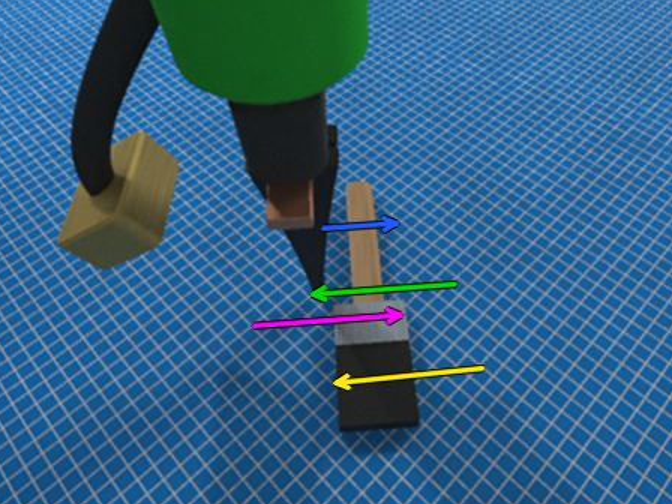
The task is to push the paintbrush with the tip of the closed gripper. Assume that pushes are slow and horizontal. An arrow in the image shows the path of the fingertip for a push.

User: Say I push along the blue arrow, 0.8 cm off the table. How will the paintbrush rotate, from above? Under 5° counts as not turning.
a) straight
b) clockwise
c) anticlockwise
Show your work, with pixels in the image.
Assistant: The push goes from (323, 228) to (396, 223).
In the image, it goes mostly right.
The center of mass is at (369, 309).
The push's line passes above the center of mass.
Pushing right, above the center of mass, turns it clockwise.
Answer: b
